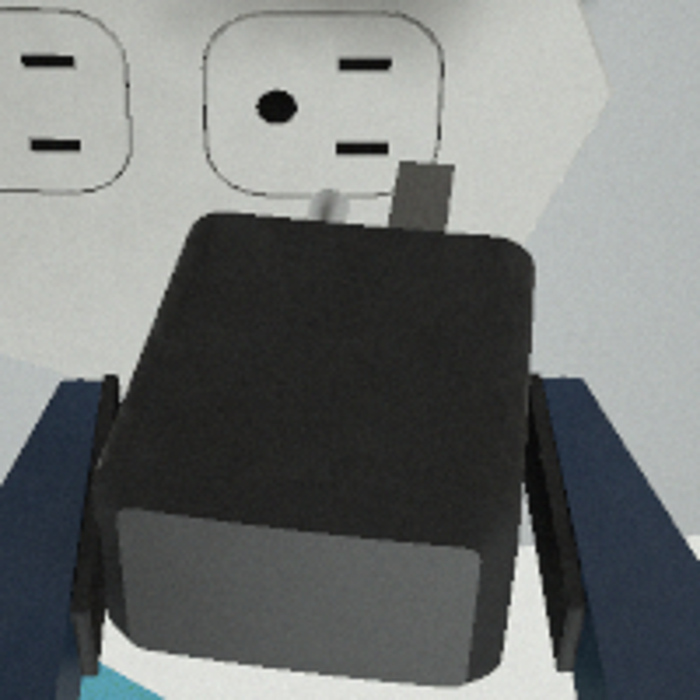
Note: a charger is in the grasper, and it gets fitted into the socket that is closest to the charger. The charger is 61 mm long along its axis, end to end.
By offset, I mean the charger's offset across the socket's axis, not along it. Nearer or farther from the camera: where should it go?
nearer
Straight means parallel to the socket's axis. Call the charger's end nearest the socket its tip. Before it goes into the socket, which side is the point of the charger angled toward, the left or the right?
It's angled toward the right.
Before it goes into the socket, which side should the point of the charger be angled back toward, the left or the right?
It should be angled back toward the left.
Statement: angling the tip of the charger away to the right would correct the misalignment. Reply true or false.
false
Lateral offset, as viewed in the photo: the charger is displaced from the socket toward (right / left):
Right
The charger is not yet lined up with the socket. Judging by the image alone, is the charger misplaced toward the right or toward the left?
Toward the right
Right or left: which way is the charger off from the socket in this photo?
It's off to the right.
